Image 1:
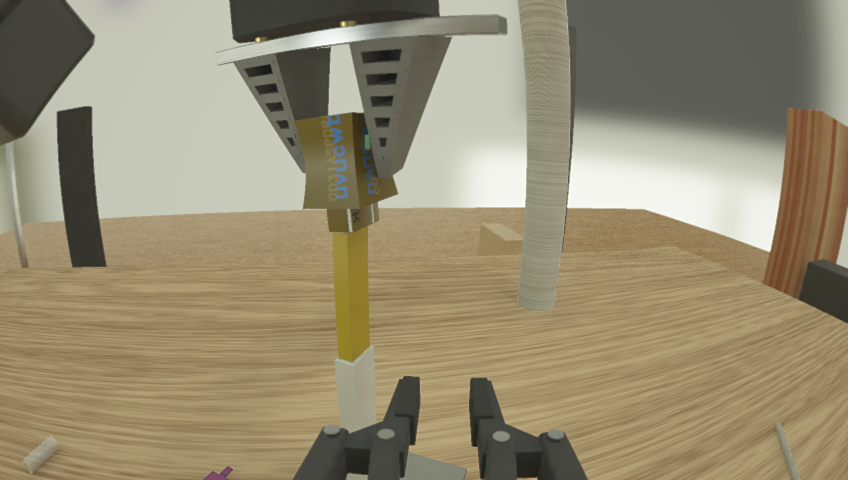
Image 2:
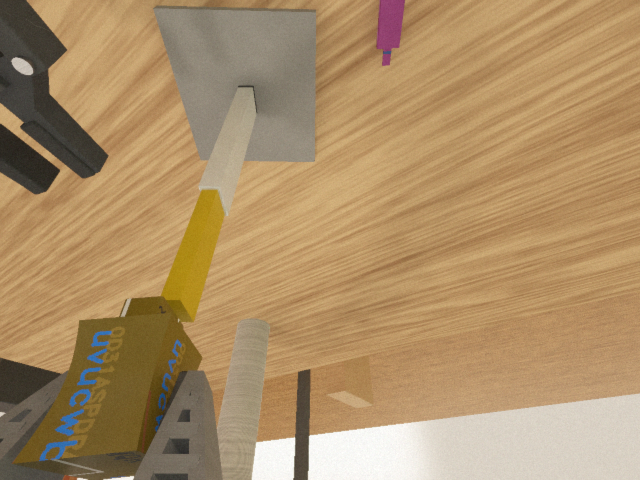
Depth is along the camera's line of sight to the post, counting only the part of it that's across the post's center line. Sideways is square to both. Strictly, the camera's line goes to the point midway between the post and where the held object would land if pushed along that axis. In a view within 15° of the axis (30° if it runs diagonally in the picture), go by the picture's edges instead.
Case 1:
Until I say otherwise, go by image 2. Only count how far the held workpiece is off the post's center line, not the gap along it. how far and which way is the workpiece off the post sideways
5.9 mm left

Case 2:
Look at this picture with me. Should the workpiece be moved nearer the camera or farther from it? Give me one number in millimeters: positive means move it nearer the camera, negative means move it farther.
-1.3 mm

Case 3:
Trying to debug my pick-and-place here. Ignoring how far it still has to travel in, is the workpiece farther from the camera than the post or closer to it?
Closer

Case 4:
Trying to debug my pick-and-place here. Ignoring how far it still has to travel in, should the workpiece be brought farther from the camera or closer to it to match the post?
Farther

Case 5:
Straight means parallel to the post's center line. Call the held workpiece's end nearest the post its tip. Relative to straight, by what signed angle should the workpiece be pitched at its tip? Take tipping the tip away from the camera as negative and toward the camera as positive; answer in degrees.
+4°

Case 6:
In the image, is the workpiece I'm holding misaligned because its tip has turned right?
No

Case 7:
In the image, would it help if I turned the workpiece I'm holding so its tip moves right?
Yes

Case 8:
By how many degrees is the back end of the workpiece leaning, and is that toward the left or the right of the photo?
4°, toward the right.
